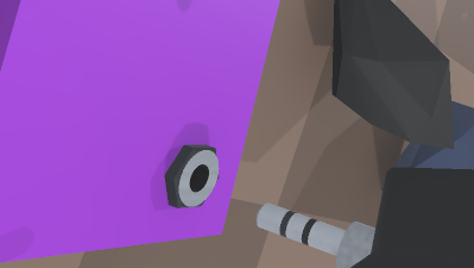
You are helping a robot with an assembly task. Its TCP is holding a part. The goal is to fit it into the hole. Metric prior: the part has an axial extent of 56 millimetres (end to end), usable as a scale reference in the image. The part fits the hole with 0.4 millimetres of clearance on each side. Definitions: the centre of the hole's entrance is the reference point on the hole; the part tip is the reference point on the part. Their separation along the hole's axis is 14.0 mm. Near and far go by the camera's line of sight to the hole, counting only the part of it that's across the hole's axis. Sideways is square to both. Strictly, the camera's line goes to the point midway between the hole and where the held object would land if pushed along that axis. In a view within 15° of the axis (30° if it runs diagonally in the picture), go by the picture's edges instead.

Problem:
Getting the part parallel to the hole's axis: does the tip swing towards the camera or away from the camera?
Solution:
Away
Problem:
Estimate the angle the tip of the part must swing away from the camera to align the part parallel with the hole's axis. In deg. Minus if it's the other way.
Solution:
6.9
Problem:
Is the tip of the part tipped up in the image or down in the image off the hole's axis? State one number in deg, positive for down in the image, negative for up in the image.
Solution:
-0.8
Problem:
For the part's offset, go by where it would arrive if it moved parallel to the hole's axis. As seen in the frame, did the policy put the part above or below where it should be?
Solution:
Below
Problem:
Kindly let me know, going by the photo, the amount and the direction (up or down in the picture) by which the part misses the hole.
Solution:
Down, 1.9 mm
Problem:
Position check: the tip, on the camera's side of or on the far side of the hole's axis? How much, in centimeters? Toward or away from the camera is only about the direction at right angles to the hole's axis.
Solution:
0.22 cm to the camera's side
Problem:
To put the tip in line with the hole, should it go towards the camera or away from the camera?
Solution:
Away
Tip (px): [260, 213]
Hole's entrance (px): [199, 178]
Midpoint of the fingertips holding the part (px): [449, 265]
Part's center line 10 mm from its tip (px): [322, 236]
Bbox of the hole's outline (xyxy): [189, 164, 208, 192]
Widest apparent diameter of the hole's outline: 30 px
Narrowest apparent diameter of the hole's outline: 17 px
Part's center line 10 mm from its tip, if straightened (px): [319, 234]
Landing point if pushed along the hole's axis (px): [185, 187]
